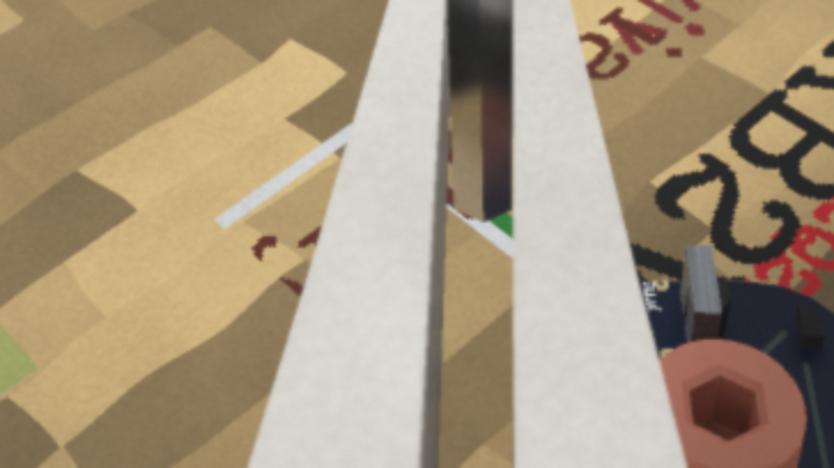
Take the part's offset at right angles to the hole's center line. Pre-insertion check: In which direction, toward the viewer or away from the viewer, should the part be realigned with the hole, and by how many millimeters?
Toward the viewer, 17 mm

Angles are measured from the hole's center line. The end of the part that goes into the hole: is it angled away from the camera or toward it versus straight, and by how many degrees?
Away from the camera, 2.5°

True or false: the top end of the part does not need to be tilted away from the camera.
False

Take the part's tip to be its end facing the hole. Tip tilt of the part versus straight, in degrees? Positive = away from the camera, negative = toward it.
+2.5°

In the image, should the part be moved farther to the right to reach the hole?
Yes

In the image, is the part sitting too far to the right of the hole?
No

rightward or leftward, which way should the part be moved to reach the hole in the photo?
rightward
